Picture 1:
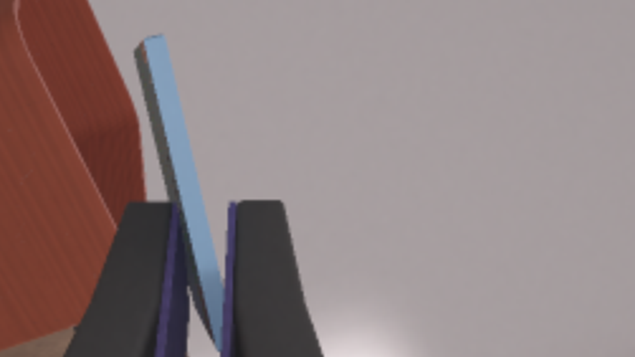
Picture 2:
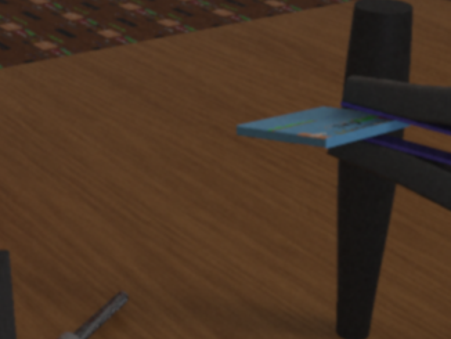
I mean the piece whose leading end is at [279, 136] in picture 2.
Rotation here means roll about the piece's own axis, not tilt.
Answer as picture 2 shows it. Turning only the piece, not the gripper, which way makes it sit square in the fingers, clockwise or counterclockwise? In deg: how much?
Clockwise, 10.5 degrees
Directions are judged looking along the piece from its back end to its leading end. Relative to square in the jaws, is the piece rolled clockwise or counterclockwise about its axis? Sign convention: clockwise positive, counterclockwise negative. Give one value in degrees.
10.5
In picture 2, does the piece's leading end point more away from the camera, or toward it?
Toward
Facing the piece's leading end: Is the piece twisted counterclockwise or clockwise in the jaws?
Counterclockwise
